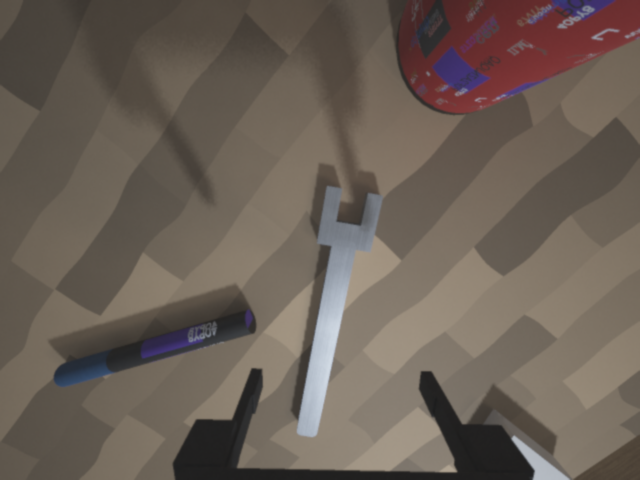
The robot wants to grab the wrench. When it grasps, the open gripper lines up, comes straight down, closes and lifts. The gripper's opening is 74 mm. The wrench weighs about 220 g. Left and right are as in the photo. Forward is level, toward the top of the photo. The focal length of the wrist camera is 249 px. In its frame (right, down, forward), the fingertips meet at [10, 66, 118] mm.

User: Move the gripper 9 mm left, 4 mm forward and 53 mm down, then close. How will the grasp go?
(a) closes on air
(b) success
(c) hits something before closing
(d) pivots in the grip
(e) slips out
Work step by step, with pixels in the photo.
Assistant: Open fingertips: [267, 312] and [377, 313]
Their height above the table: 4 mm
Way in: clear.
The fingers overlap it by 5 mm from their tips.
Width at the pads: 16 mm
Once gripped, the pads press on it about 5° from head-on.
Weight: about 220 g
Center of mass: [329, 313], 0 mm horizontally from the middle of where it's gripped
The pads can hold that.
Answer: b

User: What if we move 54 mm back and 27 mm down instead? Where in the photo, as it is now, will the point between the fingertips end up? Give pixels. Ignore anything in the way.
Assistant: [336, 419]
